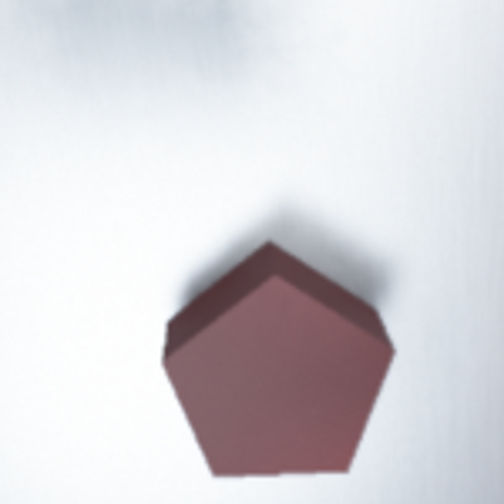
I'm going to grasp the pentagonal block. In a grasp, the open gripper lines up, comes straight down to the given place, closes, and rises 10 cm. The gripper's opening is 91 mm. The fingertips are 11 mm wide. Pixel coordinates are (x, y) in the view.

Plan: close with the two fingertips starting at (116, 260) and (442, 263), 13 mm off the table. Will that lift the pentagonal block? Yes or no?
No
